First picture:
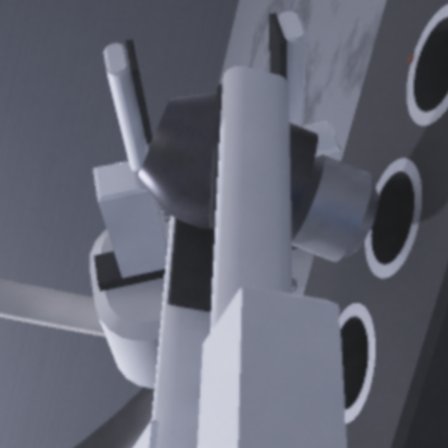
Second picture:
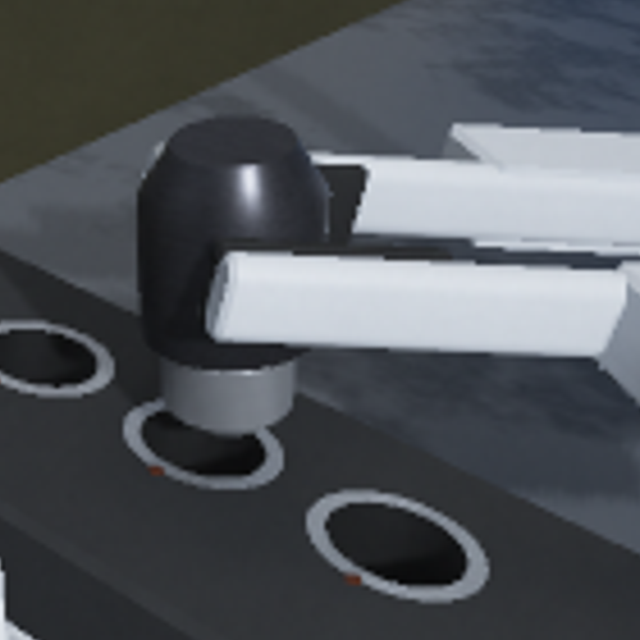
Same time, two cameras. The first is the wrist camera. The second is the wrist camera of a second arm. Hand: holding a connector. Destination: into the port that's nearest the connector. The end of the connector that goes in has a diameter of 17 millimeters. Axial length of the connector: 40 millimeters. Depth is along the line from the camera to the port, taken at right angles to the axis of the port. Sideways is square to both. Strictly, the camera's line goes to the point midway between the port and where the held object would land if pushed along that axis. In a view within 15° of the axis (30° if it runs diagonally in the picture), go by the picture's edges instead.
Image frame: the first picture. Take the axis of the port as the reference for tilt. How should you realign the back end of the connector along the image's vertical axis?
Tilt it down
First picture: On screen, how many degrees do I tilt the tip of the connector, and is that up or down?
9.4°, up
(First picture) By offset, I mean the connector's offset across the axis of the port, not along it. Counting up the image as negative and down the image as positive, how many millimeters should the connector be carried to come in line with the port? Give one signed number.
-2 mm
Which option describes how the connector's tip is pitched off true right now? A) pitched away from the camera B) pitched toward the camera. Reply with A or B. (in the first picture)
B
